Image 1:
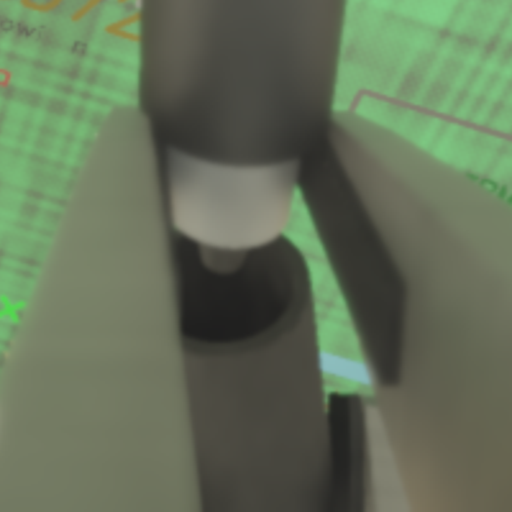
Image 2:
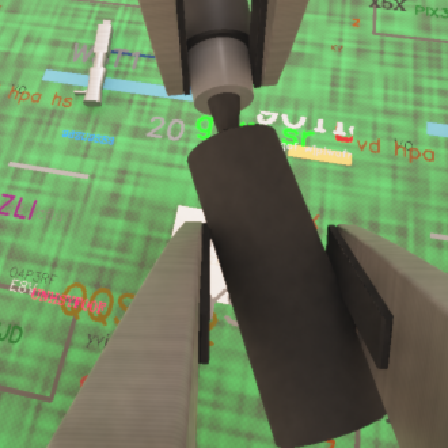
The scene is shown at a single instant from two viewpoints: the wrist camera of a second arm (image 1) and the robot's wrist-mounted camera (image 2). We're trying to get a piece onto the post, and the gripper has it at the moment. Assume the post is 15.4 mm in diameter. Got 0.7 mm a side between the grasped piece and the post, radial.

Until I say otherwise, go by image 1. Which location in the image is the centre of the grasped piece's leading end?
(221, 280)
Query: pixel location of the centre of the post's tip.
(222, 257)
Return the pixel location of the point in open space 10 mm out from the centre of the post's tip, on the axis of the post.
(217, 321)
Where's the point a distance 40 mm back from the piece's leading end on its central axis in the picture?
(258, 499)
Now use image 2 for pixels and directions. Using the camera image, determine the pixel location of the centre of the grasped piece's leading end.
(231, 147)
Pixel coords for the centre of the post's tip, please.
(228, 132)
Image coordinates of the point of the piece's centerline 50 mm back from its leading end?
(323, 401)
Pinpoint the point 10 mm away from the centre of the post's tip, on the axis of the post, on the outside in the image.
(235, 175)
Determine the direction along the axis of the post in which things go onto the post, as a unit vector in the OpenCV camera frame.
[-0.11, -0.89, 0.44]
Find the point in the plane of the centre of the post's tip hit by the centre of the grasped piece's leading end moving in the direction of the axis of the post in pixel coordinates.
(229, 132)
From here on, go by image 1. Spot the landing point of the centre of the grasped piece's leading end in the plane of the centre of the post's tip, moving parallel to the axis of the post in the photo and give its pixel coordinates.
(222, 257)
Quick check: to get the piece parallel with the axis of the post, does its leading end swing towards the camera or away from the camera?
Away
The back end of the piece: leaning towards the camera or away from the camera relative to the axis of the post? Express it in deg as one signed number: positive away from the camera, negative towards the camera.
2
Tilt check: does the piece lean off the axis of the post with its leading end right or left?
Left
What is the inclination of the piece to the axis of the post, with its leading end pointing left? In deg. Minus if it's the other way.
10
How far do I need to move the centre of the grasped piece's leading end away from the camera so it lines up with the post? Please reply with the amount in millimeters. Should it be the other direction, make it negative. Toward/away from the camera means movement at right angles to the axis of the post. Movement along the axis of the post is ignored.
0.0
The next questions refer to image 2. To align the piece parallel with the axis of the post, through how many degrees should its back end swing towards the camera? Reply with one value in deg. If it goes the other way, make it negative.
2
